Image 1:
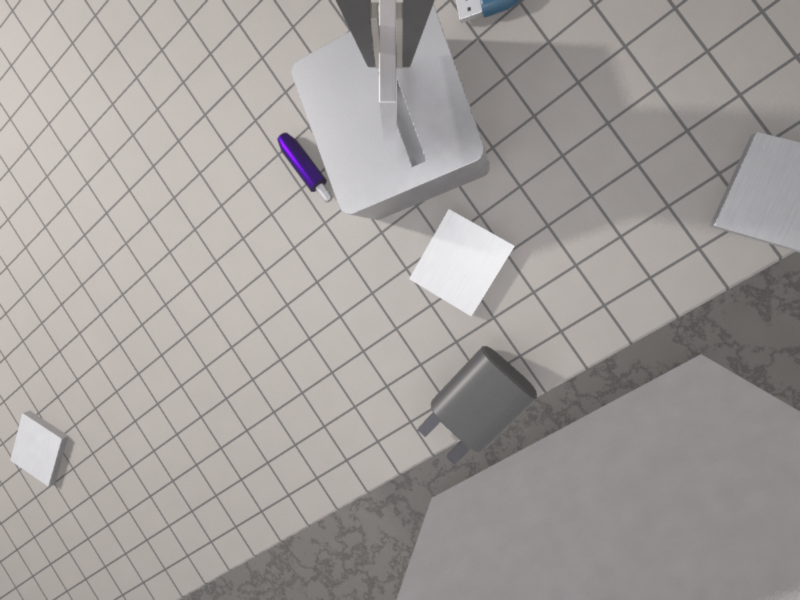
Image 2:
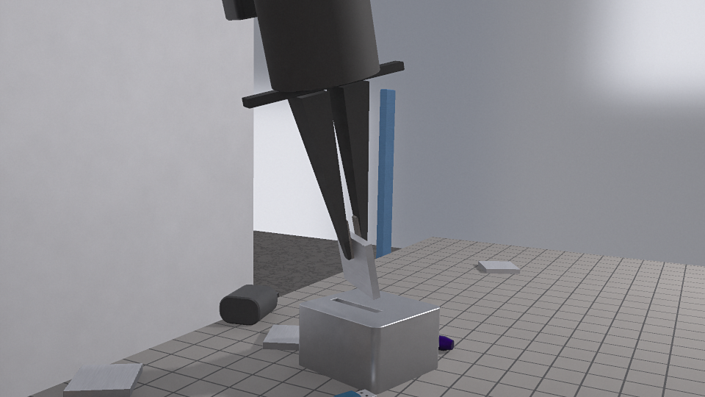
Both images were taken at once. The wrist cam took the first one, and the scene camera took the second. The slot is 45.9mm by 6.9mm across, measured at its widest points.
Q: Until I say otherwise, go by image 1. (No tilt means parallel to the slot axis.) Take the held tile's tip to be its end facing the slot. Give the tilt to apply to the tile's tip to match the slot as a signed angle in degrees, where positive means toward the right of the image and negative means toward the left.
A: +15°
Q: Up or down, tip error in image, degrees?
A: Down 7°
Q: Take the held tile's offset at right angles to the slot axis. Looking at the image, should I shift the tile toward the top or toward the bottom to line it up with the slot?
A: Shift it toward the bottom of the image.
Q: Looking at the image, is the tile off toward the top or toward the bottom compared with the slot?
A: It's off toward the top of the image.
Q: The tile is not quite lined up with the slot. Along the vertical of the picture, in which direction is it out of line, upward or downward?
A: Upward
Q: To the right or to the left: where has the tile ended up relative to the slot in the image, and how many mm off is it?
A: To the left, 1 mm
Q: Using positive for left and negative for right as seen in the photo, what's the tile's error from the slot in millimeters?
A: +1 mm
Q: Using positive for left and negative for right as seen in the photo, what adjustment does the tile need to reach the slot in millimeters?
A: -1 mm
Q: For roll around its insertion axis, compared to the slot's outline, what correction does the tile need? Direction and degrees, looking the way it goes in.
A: Counterclockwise 20°
